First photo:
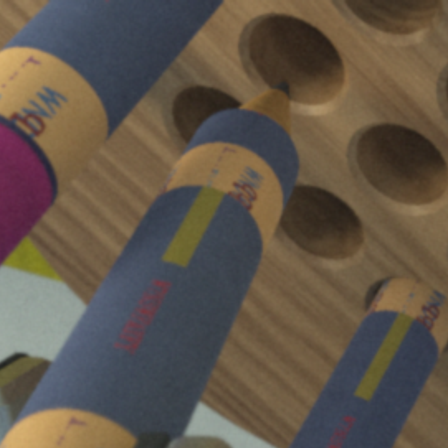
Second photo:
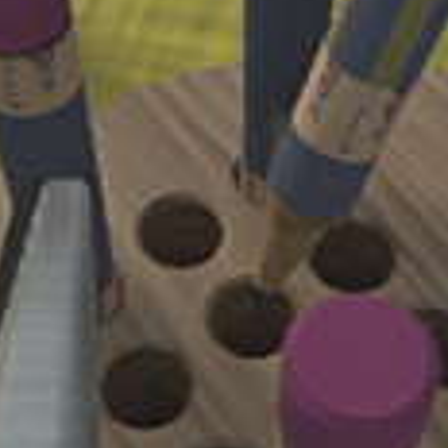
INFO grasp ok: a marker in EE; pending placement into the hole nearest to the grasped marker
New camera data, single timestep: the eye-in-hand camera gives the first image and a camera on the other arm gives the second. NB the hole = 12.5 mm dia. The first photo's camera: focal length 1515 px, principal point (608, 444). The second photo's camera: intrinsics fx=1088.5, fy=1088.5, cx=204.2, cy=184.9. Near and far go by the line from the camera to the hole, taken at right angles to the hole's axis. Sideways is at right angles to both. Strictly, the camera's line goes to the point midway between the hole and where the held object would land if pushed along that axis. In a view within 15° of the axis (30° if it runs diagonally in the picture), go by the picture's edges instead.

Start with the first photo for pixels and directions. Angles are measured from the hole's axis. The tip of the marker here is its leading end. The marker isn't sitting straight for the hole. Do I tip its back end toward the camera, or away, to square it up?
Away
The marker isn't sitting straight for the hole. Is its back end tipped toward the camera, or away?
Toward
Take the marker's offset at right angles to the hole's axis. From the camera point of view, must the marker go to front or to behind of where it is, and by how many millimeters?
To front, 0.7 mm
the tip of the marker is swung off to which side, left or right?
left
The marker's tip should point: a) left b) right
b
